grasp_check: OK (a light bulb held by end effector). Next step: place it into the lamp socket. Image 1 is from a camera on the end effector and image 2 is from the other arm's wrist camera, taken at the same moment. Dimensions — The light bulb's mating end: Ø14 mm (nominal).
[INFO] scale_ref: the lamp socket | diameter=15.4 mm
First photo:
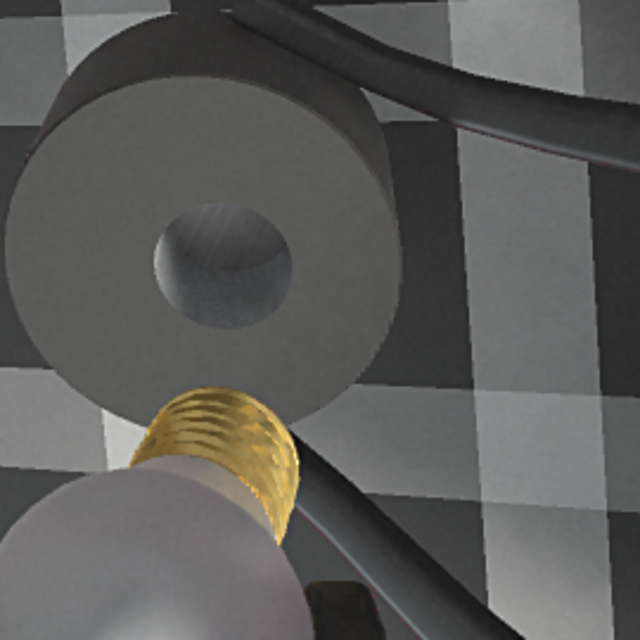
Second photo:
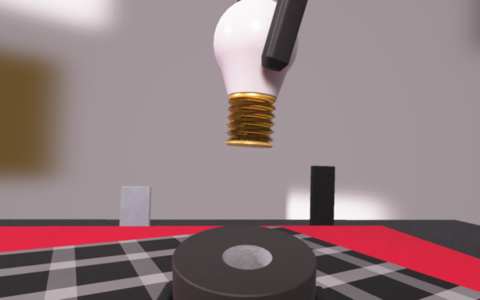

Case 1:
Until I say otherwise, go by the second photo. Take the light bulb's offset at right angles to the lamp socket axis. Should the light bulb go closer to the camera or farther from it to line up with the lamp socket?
Farther
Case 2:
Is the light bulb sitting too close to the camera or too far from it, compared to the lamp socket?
Too close
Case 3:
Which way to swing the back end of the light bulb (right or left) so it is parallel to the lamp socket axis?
Left
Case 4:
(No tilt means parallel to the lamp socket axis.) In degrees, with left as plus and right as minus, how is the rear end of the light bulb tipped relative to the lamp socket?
-3°
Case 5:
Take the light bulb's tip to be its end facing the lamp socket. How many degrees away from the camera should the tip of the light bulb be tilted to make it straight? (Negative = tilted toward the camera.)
10°
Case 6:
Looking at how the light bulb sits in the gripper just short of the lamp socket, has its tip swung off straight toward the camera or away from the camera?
Its tip has swung 10° toward the camera.
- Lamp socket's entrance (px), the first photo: [223, 266]
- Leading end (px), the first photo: [223, 457]
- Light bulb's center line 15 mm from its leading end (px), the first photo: [185, 545]
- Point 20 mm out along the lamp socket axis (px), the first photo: [211, 360]
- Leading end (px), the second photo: [249, 146]
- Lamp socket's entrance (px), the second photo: [247, 256]
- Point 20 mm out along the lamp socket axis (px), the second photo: [248, 193]
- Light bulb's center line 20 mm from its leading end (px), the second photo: [253, 76]
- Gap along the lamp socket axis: 34.5 mm
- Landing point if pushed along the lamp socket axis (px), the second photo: [247, 259]
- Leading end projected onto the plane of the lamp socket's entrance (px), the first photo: [240, 274]
